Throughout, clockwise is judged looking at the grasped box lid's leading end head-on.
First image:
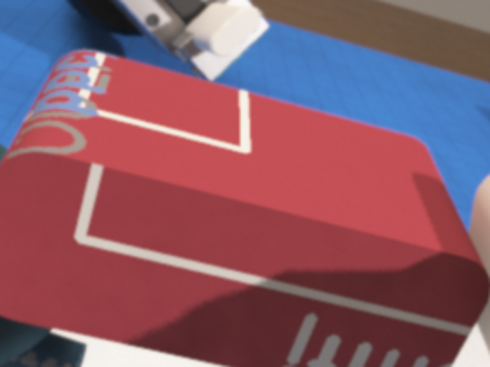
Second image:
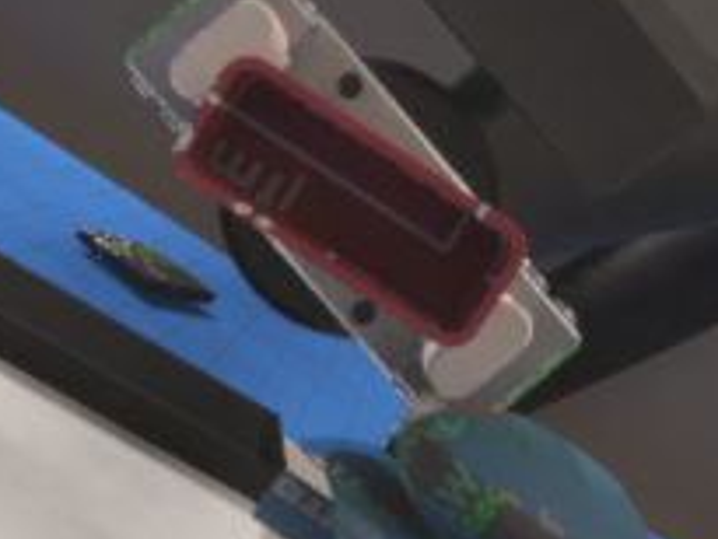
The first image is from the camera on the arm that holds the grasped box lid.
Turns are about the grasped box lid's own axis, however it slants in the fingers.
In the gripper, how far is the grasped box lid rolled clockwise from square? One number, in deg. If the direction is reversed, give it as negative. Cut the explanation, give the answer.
-16
